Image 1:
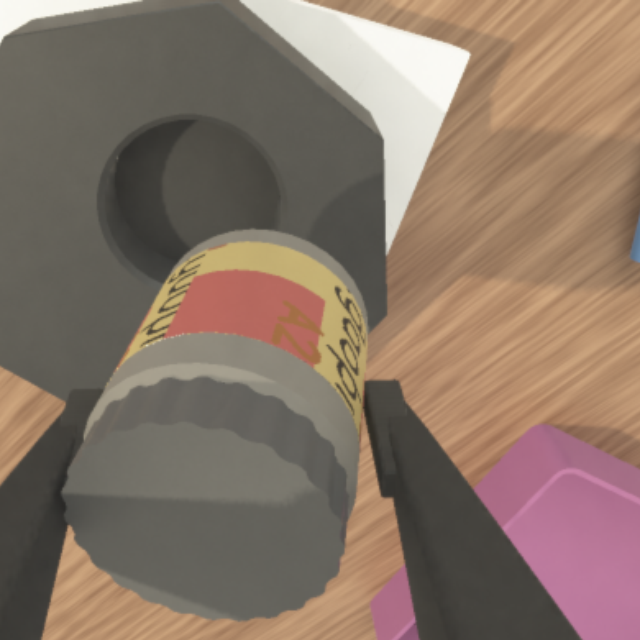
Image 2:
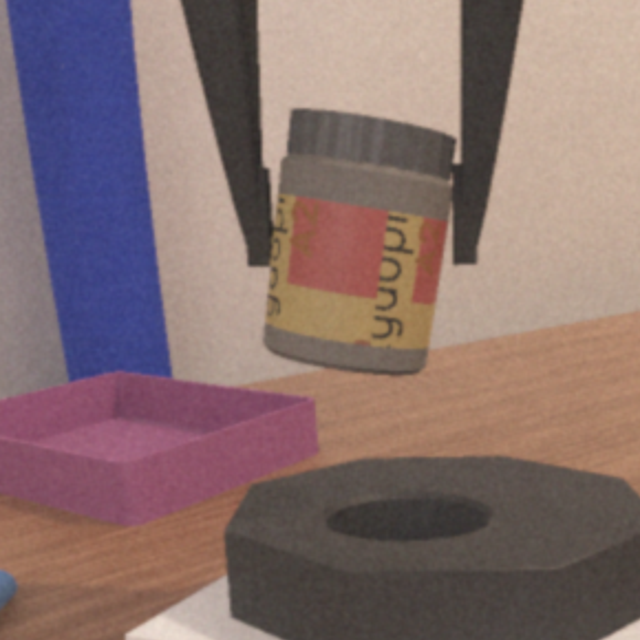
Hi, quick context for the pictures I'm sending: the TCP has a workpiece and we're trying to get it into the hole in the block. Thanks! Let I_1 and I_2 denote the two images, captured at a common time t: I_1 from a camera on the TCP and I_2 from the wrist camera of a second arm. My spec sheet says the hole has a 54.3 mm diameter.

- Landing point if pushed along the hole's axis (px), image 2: [349, 505]
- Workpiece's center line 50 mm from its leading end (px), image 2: [365, 197]
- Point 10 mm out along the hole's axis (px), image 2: [407, 484]
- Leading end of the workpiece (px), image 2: [344, 359]
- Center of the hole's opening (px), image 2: [407, 514]
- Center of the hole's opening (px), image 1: [192, 214]

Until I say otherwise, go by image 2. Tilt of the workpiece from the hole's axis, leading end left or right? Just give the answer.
Left
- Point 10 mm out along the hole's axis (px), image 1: [190, 227]
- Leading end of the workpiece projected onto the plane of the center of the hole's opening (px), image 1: [261, 243]
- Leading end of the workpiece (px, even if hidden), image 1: [262, 323]

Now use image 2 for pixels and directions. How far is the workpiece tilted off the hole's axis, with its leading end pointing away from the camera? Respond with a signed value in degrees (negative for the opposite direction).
1

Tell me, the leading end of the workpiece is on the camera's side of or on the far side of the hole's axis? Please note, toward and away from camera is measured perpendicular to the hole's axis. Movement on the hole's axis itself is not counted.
Far side
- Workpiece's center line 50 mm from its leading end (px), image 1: [223, 454]
